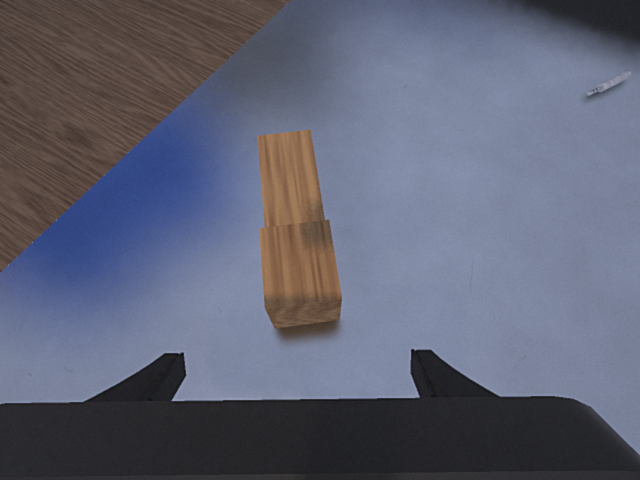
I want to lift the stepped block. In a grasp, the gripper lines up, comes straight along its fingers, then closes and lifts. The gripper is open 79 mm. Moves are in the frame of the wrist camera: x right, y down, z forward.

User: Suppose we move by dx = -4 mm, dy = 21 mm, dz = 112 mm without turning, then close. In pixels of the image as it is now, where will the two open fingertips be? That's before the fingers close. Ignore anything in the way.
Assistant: (238, 342) and (364, 340)

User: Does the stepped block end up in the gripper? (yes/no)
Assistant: no
